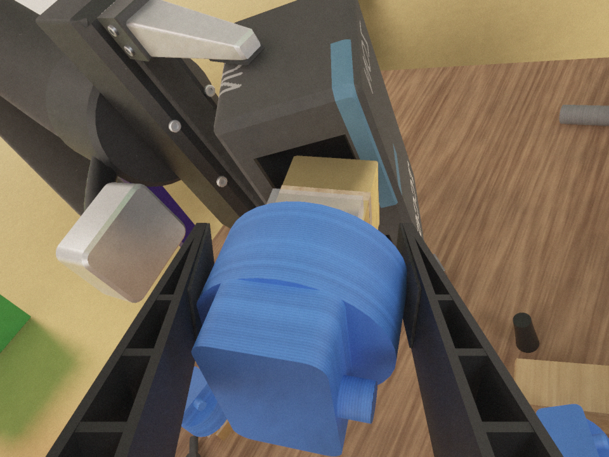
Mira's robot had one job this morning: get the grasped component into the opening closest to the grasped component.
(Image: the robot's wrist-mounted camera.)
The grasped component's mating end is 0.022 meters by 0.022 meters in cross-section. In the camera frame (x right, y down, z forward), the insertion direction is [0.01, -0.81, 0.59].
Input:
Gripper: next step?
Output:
Swing the grasped component's tail end 13 degrees right and 6 degrees to the far side, pivoting on its leading end. Turn it 13 degrees counterclockwise, as seen from its tail end. Shift the grasped component 6.6 mm left and 2.5 mm to the far side. Then slide it straight in.
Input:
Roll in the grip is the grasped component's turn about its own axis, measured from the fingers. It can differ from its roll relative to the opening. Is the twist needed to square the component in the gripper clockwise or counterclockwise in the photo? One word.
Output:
clockwise
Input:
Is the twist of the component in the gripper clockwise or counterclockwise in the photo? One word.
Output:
counterclockwise
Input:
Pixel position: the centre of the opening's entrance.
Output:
(315, 177)
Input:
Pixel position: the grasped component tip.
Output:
(338, 187)
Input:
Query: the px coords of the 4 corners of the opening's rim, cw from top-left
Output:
(256, 159), (343, 136), (369, 194), (290, 212)
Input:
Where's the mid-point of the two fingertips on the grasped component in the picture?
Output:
(304, 250)
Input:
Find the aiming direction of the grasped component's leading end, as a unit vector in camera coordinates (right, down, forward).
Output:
[0.24, -0.73, 0.64]
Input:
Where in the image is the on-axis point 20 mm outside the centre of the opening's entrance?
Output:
(315, 235)
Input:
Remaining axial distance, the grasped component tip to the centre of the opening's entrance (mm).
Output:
6.1 mm
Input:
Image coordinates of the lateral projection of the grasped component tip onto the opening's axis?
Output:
(315, 194)
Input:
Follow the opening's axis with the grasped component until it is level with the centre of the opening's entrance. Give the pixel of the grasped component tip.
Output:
(338, 171)
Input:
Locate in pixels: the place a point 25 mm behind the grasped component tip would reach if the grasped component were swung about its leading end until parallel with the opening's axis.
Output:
(341, 265)
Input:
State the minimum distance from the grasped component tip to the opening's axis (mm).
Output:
7.1
